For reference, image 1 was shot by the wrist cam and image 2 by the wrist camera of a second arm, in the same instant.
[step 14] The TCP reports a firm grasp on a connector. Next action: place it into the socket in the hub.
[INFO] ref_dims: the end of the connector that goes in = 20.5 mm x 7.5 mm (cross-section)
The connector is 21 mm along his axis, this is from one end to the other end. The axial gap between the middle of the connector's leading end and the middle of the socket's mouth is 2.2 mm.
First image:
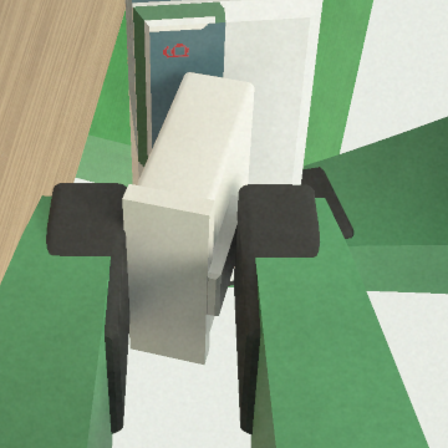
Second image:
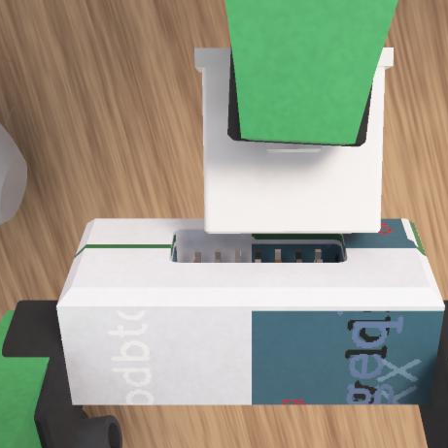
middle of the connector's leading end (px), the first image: (217, 149)
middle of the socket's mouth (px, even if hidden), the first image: (213, 162)
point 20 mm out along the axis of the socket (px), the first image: (240, 295)
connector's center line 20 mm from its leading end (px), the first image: (168, 282)
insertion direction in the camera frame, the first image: [-0.13, -0.69, 0.72]
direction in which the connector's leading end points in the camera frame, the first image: [0.25, -0.67, 0.70]
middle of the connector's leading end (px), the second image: (291, 229)
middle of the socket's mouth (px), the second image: (258, 245)
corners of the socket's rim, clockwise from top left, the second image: (174, 229), (341, 229), (348, 262), (168, 262)
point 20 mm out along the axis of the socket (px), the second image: (259, 84)
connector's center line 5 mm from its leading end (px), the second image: (291, 188)
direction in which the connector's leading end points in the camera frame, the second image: [0.00, 0.98, 0.20]
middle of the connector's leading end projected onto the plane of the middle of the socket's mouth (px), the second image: (290, 245)
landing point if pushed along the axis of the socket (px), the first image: (214, 136)

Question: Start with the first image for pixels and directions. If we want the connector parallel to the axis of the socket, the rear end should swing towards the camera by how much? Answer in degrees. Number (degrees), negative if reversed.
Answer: -4

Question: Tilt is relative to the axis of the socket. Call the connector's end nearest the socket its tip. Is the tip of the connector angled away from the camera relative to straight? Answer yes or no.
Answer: yes

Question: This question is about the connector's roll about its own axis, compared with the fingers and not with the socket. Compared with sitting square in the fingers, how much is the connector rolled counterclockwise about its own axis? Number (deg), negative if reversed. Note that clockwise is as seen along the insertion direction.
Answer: 0

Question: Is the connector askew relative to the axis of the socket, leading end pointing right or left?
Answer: right

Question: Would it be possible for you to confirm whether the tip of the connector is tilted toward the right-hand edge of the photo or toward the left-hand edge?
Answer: It is tilted toward the right-hand edge.

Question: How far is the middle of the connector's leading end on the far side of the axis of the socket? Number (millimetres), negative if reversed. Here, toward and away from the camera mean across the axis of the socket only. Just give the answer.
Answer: -3.9

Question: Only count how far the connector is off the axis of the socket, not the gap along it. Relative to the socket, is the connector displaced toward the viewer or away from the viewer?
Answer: Toward the viewer

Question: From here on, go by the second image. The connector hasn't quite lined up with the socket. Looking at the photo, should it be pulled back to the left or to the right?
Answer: It should be pulled back to the left.
